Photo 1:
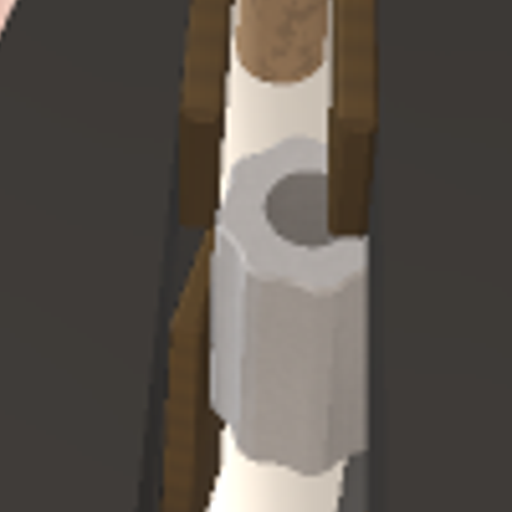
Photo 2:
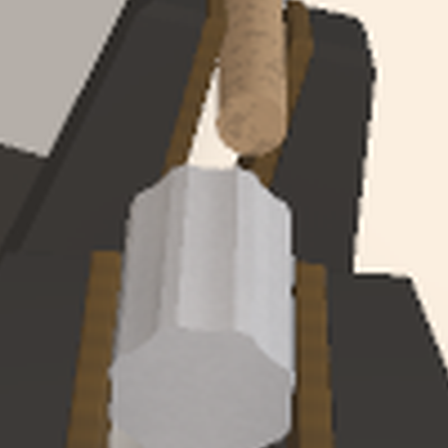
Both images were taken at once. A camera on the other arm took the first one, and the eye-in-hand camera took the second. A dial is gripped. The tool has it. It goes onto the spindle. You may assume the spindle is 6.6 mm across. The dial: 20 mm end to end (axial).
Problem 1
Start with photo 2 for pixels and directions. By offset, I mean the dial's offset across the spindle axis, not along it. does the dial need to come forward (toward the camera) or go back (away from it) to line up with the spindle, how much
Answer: forward, 2.6 mm

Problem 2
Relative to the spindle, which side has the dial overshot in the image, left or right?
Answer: Left

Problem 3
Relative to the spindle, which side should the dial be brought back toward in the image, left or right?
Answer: Right
